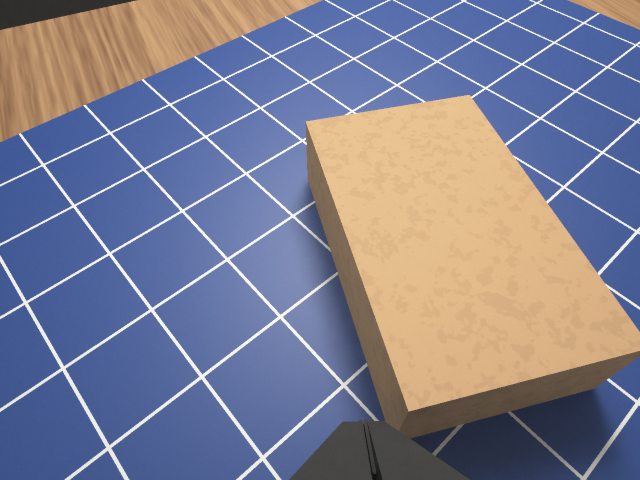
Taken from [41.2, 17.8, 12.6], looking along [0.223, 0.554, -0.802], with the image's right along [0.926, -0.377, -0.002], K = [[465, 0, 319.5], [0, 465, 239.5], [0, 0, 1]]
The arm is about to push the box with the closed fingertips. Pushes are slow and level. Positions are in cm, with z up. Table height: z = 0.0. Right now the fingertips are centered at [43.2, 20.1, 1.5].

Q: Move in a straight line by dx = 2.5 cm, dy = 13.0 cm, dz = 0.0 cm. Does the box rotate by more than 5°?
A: No

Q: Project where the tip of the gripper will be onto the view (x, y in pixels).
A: [278, 87]
